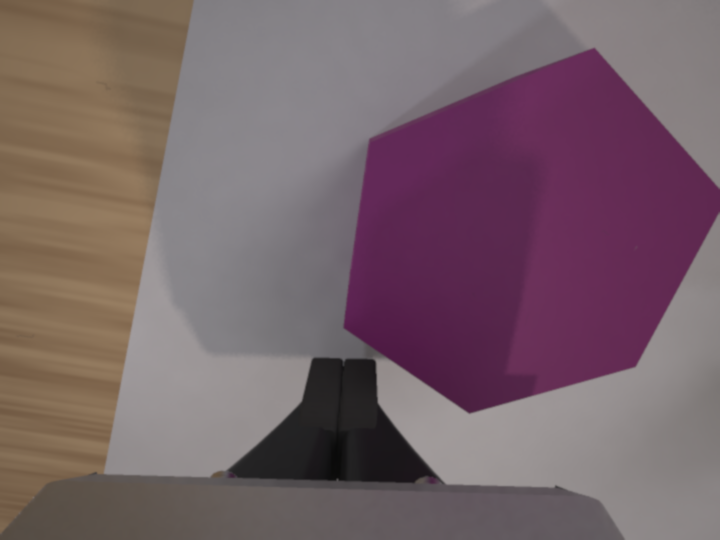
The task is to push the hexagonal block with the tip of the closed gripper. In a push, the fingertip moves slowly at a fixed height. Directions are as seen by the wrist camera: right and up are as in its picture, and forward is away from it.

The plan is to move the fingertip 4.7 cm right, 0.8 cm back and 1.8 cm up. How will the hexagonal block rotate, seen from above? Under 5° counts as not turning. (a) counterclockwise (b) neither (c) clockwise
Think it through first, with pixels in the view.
The push goes from (343, 383) to (497, 331).
In the view, it goes mostly right.
The center of mass is at (492, 244). Projected to the push's height, it's at (487, 239).
The push's line passes below the center of mass.
Pushing right, below the center of mass, turns it counterclockwise.
Answer: a
